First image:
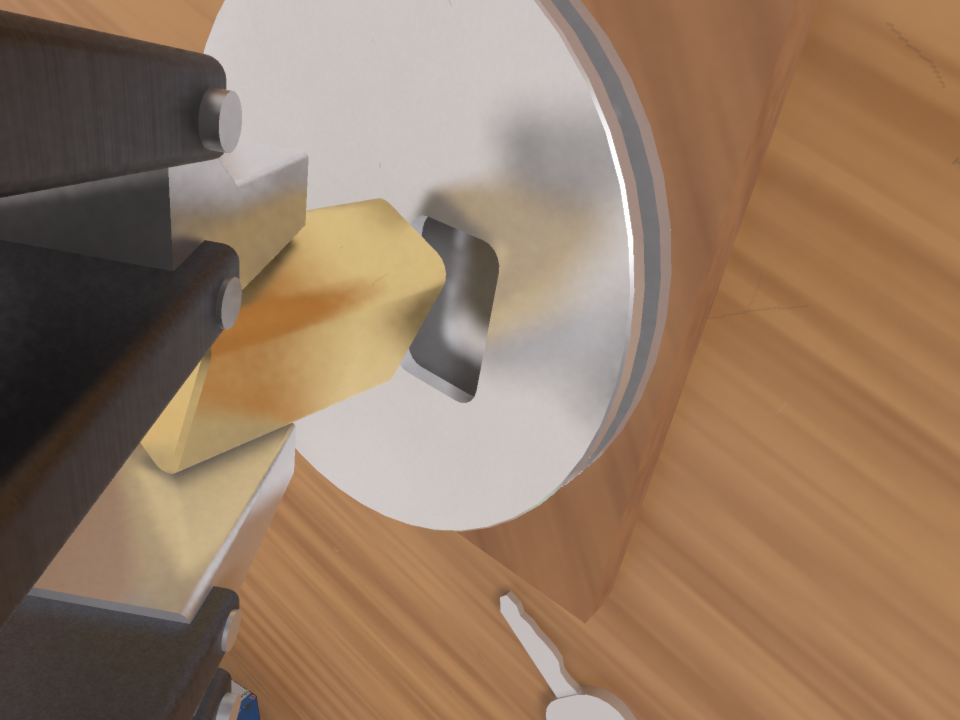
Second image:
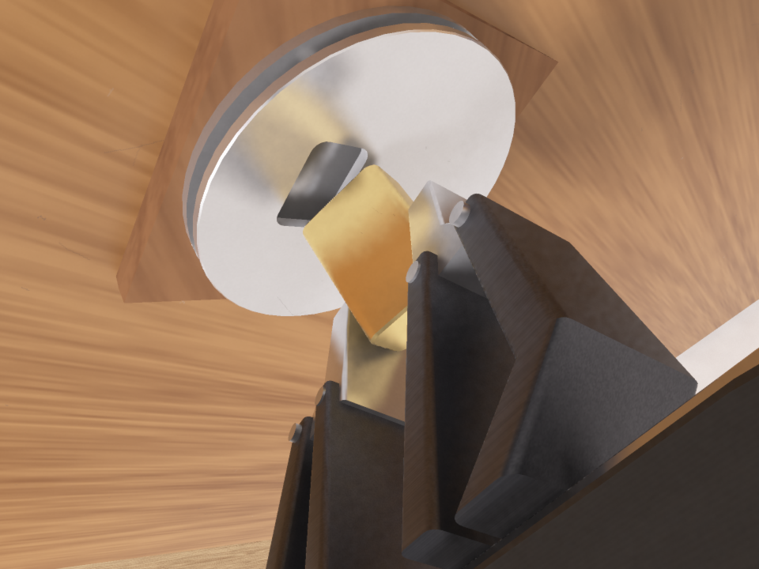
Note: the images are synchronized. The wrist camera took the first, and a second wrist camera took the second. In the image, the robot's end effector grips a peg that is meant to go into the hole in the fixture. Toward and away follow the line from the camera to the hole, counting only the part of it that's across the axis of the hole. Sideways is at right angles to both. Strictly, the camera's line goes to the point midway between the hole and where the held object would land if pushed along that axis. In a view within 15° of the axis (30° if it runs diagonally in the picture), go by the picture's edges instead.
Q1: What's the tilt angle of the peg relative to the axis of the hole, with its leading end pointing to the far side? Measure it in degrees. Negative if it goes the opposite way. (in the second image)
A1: 0.0
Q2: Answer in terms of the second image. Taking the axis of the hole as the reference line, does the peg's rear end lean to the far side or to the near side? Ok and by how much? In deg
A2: 0.0°
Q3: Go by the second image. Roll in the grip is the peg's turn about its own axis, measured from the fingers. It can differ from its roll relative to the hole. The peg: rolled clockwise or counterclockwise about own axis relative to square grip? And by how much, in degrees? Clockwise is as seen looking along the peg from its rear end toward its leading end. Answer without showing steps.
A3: clockwise, 21.6°
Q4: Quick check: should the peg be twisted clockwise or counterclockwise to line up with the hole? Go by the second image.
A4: counterclockwise
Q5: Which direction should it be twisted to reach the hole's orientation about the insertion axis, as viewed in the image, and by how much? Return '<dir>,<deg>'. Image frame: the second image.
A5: counterclockwise,21.6
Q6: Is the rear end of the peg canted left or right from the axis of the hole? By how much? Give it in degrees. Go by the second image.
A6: 0.0°
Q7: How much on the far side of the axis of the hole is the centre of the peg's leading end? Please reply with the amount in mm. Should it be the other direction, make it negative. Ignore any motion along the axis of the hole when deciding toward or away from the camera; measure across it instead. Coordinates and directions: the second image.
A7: 7
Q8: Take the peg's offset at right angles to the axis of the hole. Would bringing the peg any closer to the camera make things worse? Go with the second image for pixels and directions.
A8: No
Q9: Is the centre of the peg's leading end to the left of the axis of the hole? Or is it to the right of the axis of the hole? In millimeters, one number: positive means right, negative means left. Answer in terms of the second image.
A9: 3
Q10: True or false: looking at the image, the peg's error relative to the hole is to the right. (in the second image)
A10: True
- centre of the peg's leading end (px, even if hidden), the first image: [383, 294]
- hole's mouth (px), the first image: [442, 311]
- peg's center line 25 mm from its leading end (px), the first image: [251, 334]
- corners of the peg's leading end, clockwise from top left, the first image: [379, 193], [451, 268], [386, 384], [327, 315]
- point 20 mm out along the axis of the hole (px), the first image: [350, 345]
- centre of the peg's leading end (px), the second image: [351, 208]
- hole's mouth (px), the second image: [322, 188]
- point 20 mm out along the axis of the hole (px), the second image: [356, 237]
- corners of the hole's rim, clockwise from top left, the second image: [317, 139], [372, 150], [325, 228], [272, 225]
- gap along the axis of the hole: 6 mm
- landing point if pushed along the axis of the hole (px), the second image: [341, 194]
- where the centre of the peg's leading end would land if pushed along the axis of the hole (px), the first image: [408, 286]
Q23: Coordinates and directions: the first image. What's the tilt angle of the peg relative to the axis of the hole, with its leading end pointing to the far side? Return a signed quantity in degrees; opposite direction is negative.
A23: 0.0
